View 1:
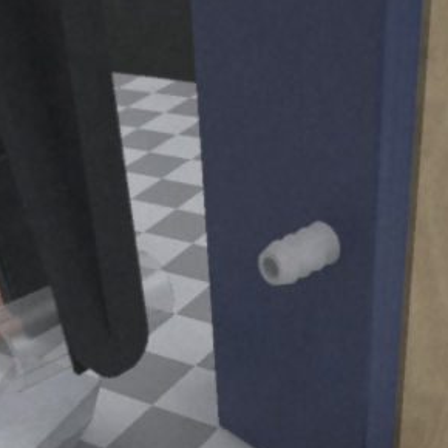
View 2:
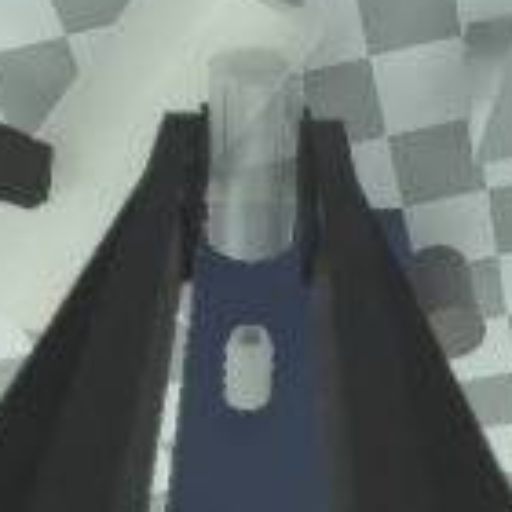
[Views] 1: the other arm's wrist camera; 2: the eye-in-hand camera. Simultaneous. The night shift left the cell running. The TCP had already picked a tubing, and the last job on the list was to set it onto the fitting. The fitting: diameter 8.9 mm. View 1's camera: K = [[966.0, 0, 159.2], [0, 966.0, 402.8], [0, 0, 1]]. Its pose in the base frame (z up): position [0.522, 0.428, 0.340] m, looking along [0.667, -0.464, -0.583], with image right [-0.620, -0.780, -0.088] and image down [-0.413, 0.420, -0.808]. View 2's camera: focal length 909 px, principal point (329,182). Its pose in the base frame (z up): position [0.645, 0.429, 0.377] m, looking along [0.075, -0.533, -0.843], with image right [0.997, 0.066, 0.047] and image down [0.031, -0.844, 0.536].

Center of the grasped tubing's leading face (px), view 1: (150,286)
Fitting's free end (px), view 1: (270,268)
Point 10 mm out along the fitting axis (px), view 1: (231,286)
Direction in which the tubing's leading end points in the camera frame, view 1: [0.79, -0.41, 0.46]
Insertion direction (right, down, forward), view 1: [0.79, -0.41, 0.46]
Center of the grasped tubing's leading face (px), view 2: (250,236)
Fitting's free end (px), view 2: (250,337)
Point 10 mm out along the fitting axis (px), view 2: (251,295)
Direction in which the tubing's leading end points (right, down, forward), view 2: [-0.08, 0.84, 0.53]
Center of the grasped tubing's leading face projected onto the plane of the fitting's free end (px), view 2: (244,368)
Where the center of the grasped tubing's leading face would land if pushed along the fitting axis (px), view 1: (272,230)
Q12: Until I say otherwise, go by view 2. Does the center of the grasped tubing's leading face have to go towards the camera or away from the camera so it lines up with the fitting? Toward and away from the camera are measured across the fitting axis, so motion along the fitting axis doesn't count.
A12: Away
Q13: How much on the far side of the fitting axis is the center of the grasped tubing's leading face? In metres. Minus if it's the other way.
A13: -0.0081
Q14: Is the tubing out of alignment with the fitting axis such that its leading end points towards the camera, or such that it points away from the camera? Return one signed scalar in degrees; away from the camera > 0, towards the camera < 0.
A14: 0
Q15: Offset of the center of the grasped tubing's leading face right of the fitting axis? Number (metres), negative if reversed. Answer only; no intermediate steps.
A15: -0.0007
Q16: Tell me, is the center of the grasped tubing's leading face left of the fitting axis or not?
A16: Yes
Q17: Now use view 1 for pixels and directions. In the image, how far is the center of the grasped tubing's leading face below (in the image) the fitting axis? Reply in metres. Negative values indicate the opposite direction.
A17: -0.0063
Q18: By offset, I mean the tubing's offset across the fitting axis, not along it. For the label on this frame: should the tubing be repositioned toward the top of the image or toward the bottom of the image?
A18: Bottom
